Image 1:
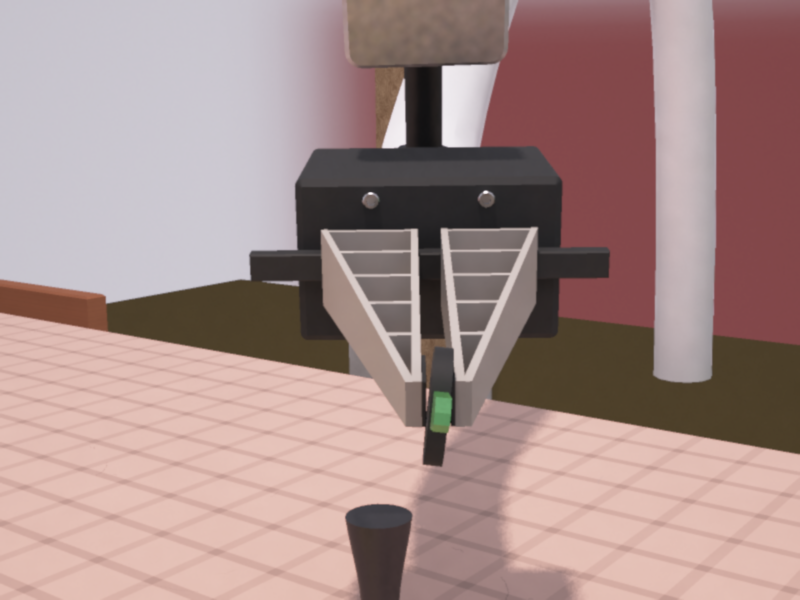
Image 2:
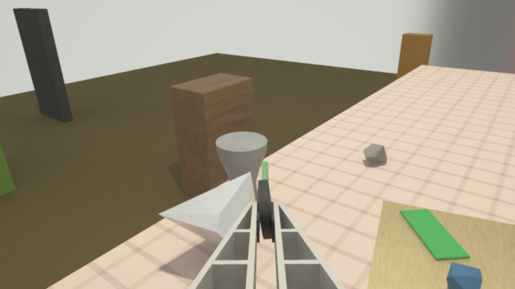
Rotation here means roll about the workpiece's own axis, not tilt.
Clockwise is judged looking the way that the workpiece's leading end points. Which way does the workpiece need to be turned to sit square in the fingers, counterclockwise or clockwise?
Clockwise
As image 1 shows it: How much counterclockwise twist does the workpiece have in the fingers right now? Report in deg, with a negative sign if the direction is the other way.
-7
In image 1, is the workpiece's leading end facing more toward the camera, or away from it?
Toward
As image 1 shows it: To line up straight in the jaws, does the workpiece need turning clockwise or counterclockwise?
Counterclockwise
